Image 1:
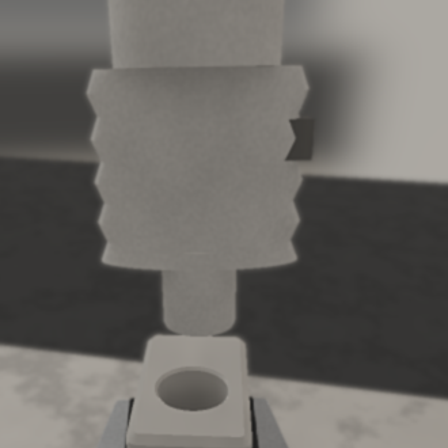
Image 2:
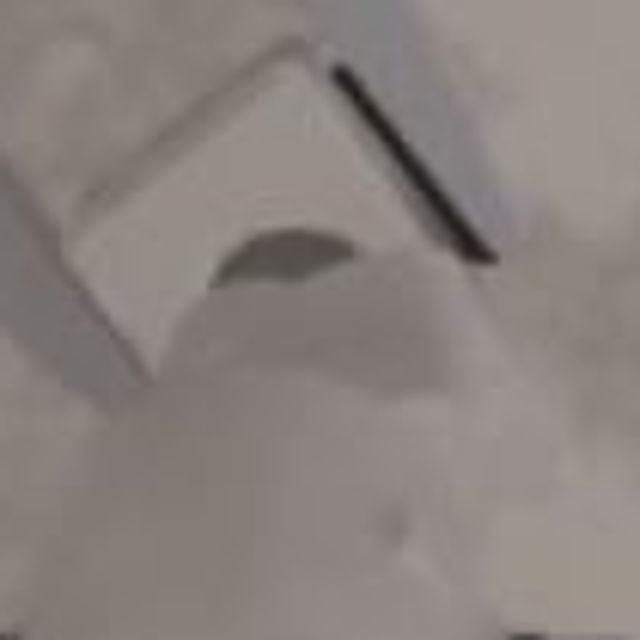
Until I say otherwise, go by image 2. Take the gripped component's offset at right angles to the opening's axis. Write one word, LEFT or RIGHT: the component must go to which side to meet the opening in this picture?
RIGHT
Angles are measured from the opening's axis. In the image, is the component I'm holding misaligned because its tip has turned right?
No
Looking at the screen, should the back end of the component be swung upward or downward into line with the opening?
upward
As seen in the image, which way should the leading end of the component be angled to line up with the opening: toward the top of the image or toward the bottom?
bottom
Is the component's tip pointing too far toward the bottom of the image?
No
